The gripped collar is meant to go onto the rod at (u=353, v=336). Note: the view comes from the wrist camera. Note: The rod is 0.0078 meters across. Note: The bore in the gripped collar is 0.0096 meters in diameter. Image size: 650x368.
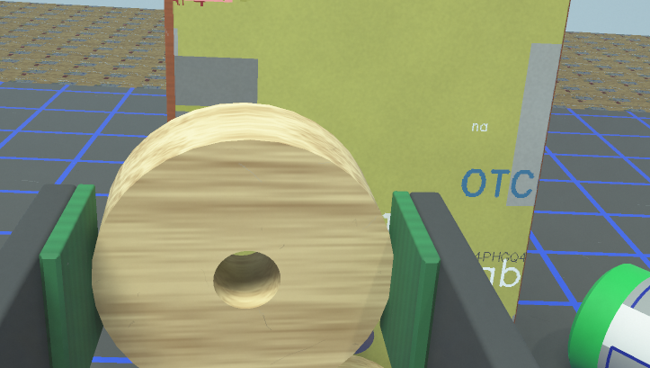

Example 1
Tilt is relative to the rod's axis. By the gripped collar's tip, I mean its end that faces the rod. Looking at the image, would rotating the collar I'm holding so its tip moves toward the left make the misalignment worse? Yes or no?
Yes
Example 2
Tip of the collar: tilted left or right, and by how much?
Left by 3°
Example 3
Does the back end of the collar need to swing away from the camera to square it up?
No
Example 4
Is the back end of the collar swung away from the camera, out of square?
Yes
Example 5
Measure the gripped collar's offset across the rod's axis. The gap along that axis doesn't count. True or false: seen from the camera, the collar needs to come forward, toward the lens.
False
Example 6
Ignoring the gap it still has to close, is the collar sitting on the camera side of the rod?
Yes
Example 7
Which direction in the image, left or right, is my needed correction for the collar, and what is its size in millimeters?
Right, 17.0 mm
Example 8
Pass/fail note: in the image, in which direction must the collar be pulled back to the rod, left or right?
Right
